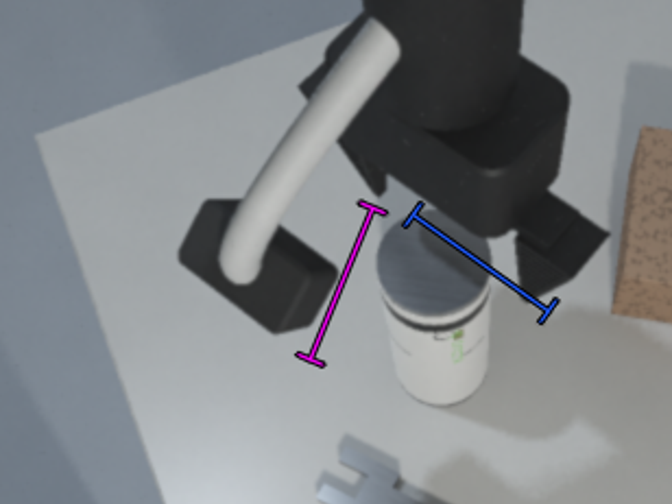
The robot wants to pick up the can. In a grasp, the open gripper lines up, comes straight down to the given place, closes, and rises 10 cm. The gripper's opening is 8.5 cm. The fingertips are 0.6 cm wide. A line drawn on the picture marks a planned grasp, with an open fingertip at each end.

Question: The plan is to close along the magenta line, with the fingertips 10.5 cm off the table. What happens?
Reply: The fingers miss it, and close on air.
